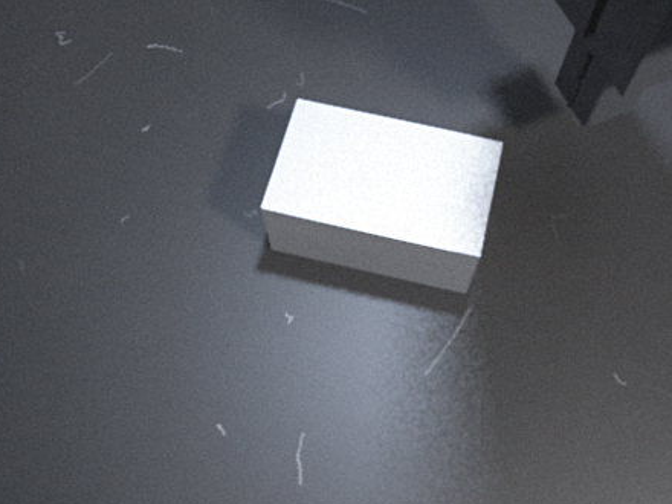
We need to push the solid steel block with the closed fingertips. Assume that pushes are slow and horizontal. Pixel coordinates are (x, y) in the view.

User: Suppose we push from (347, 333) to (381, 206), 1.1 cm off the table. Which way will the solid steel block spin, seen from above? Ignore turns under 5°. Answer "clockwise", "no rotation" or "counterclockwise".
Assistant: no rotation
